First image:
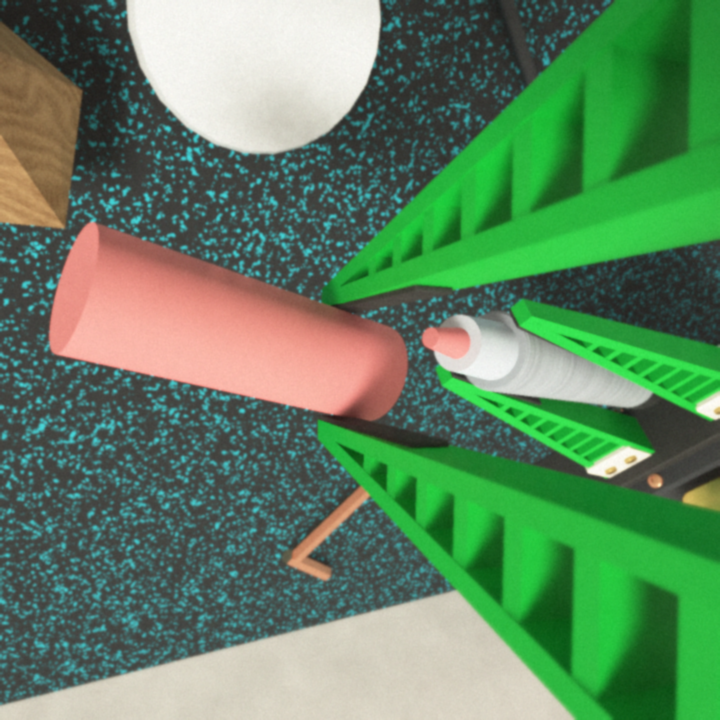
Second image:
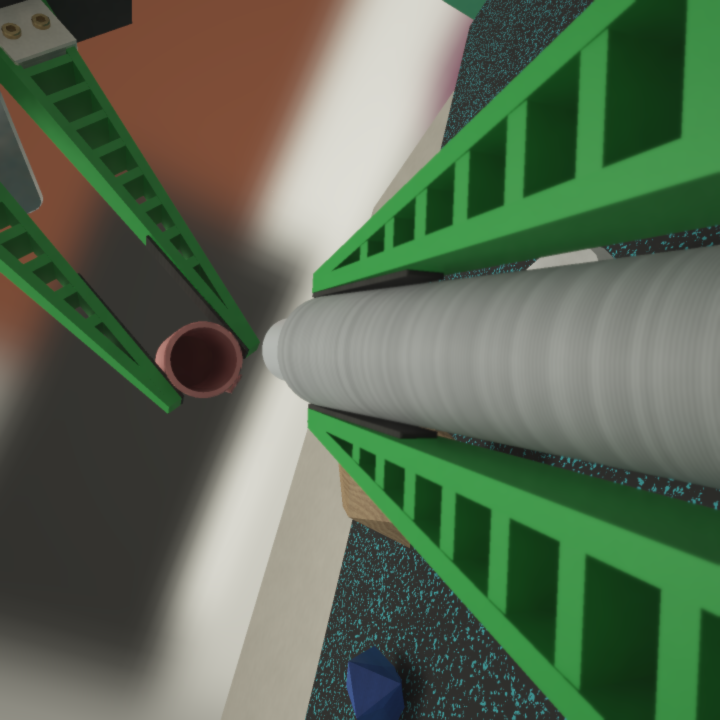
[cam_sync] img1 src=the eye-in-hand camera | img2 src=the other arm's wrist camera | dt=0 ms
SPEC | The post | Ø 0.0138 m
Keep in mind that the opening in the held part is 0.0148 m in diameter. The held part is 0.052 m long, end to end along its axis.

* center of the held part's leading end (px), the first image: (374, 373)
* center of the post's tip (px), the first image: (430, 337)
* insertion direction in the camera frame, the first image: [0.68, 0.10, 0.72]
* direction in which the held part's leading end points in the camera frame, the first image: [0.76, 0.22, 0.61]
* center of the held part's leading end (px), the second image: (204, 359)
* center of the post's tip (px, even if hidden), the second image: (273, 349)
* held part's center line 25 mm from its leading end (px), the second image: (193, 360)
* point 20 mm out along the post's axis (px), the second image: (240, 347)
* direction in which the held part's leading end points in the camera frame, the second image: [0.35, -0.01, -0.94]
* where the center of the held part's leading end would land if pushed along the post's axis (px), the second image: (231, 362)
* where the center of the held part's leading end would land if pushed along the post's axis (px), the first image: (437, 381)
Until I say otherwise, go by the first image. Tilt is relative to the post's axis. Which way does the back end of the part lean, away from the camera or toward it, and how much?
Away from the camera, 8 degrees.
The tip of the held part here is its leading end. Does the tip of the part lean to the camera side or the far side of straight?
It leans to the camera side, by 8°.
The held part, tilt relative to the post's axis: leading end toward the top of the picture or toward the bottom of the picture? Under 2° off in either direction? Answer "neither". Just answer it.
down
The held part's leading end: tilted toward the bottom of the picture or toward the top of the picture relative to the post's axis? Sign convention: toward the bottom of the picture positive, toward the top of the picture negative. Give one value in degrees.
+6
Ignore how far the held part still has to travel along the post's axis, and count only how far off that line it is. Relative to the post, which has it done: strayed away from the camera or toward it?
toward
